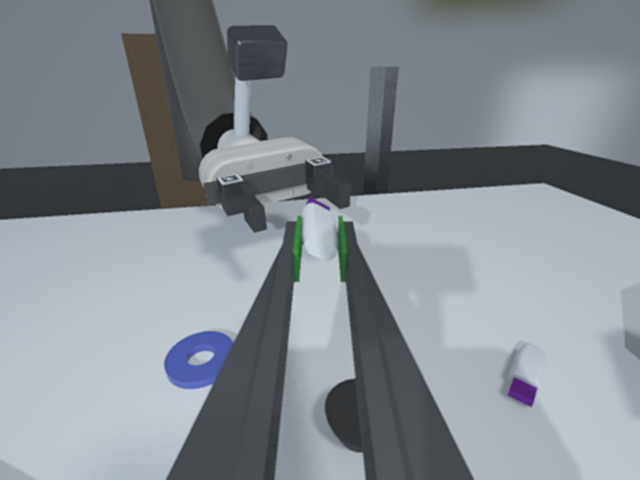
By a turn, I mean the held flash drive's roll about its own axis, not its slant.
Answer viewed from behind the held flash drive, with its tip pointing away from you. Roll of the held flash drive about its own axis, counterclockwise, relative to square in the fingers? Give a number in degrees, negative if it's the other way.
-30.4
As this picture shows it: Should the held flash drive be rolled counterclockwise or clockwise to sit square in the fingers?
Counterclockwise
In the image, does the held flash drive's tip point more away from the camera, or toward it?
Away
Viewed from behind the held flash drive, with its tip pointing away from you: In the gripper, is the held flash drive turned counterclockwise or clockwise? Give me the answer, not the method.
Clockwise
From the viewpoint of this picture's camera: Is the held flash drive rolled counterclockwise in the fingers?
No
